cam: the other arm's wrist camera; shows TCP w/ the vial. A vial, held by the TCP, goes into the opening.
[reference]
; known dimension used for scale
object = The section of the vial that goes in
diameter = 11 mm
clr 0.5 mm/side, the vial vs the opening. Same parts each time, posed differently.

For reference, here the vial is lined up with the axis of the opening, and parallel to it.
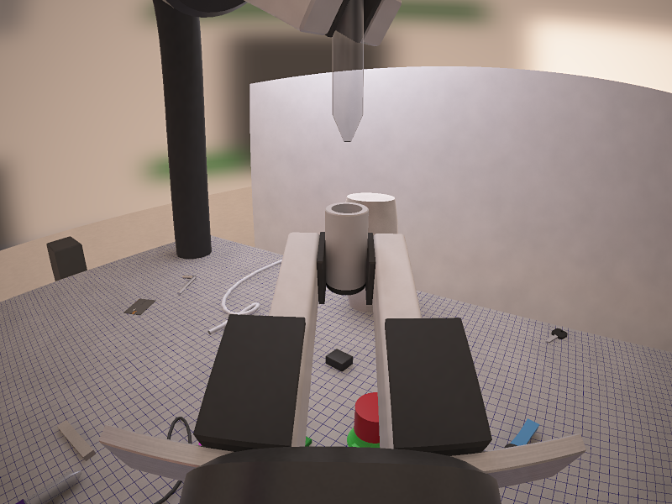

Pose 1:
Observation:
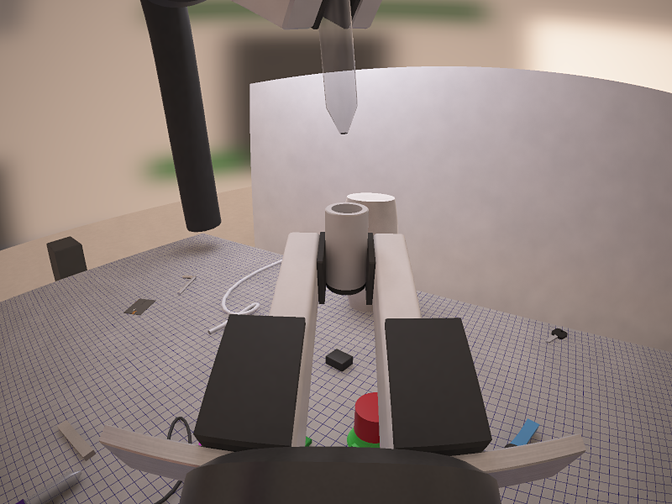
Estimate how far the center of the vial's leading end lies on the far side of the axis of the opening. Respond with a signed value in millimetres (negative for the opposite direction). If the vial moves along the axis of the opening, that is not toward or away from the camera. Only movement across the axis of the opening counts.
-1.8

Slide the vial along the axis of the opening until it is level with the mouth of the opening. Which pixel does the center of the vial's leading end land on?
(343, 209)

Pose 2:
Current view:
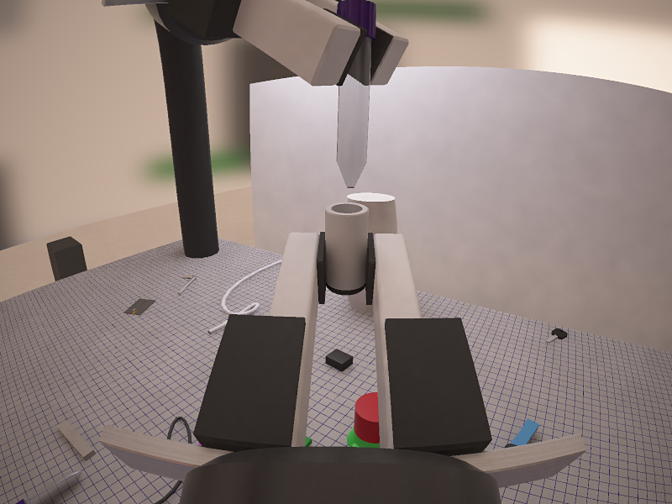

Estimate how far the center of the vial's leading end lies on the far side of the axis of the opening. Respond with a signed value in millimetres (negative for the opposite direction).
-1.2

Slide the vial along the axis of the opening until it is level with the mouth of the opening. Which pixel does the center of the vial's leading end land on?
(350, 209)

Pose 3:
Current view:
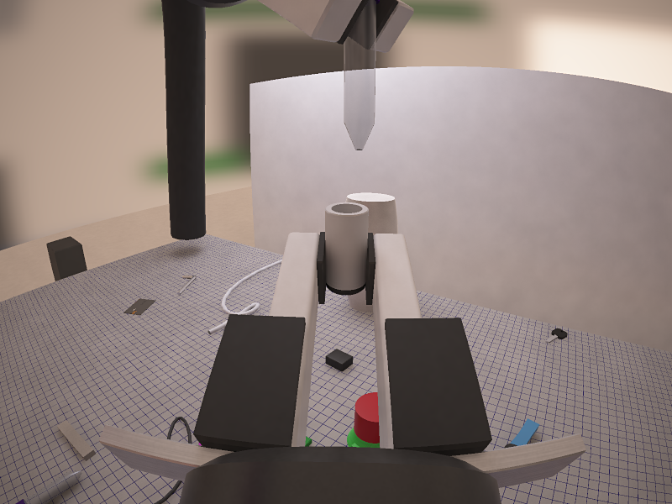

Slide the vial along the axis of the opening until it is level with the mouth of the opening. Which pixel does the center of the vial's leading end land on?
(357, 208)

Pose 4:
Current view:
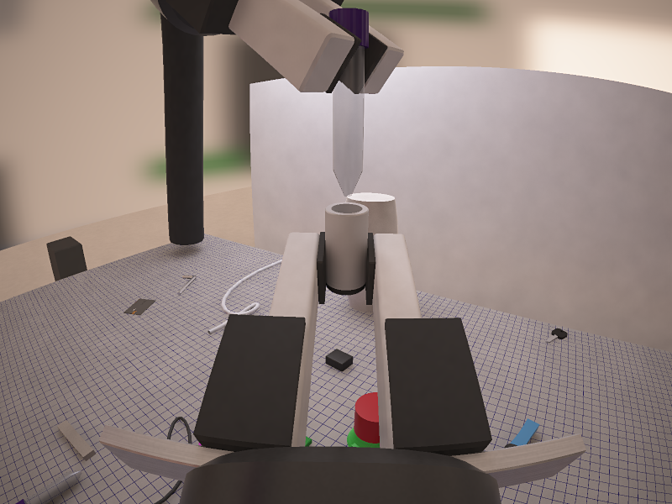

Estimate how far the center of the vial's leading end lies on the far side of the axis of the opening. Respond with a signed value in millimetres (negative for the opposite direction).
-0.2

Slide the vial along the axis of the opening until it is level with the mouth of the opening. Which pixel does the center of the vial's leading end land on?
(347, 208)

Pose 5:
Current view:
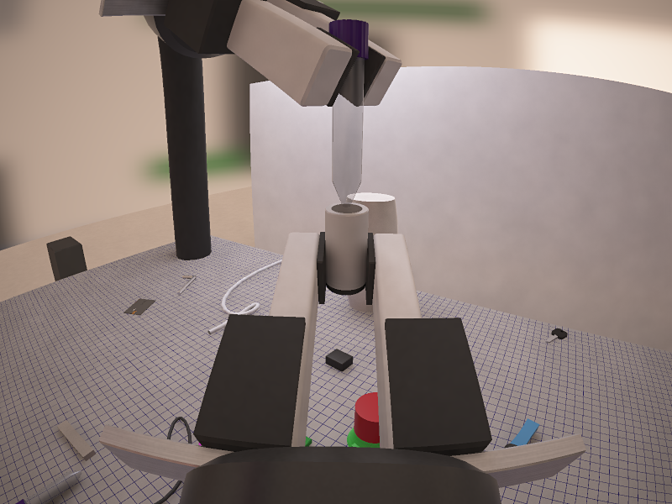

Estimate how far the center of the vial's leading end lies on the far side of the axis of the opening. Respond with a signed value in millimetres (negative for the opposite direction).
-0.3

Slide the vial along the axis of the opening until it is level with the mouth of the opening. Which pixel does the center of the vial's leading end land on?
(346, 208)

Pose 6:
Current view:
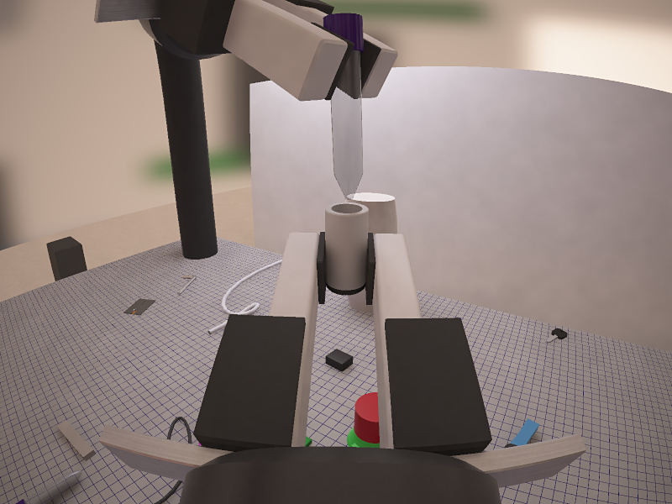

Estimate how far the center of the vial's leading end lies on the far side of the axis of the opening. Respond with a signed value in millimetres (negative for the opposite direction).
1.1

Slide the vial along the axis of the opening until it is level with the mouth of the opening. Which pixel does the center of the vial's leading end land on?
(349, 207)

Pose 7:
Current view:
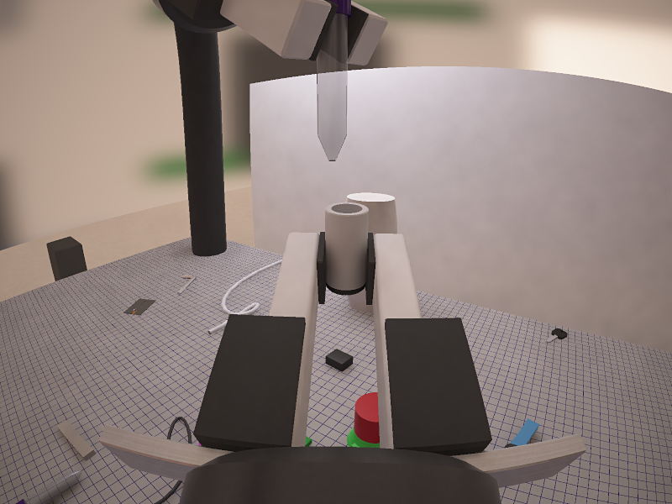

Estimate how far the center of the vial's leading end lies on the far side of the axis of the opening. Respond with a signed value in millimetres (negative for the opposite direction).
4.2

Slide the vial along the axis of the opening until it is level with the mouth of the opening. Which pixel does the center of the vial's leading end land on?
(332, 205)
